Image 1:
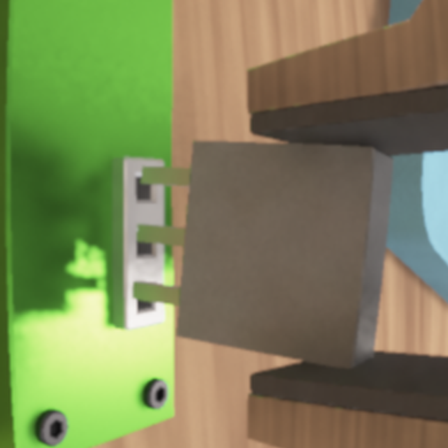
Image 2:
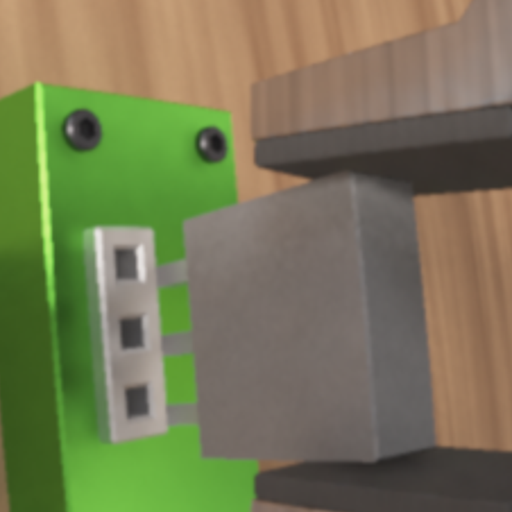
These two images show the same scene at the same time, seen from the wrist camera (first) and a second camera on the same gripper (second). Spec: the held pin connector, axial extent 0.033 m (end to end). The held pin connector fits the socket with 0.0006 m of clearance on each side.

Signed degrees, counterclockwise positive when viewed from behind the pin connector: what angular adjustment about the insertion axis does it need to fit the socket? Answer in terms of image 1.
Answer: +3
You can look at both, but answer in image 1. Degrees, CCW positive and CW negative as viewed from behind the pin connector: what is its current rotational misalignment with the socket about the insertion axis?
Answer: -3°
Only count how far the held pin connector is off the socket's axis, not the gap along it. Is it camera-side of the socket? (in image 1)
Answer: Yes.
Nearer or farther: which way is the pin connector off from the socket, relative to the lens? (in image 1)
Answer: Nearer
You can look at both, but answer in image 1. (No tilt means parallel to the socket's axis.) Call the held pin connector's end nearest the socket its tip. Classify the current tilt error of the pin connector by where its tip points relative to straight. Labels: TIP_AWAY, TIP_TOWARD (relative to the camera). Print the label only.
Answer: TIP_TOWARD
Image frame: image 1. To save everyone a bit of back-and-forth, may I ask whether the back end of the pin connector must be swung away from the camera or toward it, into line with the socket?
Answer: Toward
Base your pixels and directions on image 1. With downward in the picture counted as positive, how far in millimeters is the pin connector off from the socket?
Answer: -2 mm
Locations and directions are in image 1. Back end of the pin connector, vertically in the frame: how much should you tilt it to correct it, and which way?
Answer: 4°, up
